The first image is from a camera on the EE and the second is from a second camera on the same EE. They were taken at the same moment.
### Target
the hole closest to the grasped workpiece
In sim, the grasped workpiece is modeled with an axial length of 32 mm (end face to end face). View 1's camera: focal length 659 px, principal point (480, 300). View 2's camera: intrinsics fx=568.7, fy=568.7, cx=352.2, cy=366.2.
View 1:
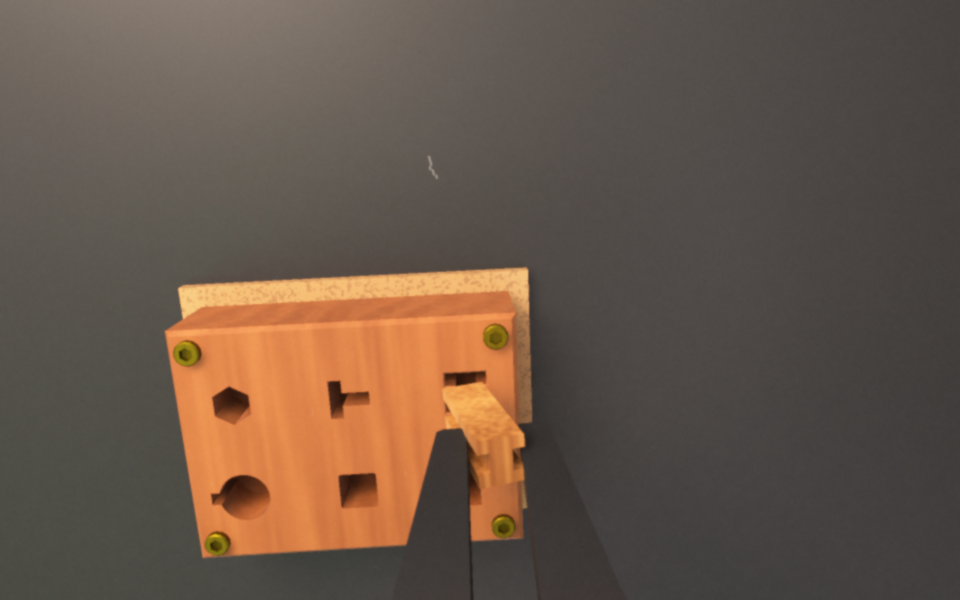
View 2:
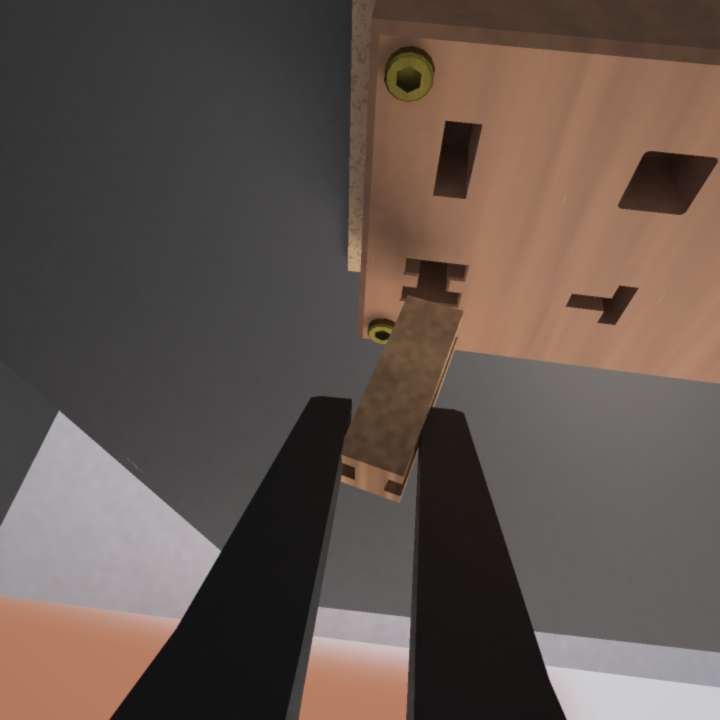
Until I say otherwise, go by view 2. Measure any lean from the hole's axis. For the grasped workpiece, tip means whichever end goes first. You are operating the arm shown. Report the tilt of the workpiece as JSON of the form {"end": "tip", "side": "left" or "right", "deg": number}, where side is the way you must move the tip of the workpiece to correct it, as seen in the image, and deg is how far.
{"end": "tip", "side": "left", "deg": 13.1}
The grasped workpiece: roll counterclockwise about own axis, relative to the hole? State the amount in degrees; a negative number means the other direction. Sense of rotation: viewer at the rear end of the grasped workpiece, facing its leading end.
1.8
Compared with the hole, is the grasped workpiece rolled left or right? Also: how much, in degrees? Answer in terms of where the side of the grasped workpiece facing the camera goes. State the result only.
Left, 1.8 degrees
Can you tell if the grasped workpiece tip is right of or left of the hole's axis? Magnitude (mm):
Right, 0.6 mm
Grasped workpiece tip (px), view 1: (464, 404)
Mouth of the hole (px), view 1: (466, 392)
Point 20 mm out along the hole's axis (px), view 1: (467, 425)
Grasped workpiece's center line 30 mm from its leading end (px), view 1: (498, 457)
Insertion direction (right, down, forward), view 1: [-0.04, -0.24, 0.97]
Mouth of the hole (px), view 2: (432, 283)
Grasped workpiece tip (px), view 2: (432, 321)
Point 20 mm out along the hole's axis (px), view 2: (424, 372)
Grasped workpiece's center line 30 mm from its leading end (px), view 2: (374, 466)
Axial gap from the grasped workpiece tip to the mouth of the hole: 8.6 mm
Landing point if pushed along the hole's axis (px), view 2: (435, 285)
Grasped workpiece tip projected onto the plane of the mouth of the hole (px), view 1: (463, 391)
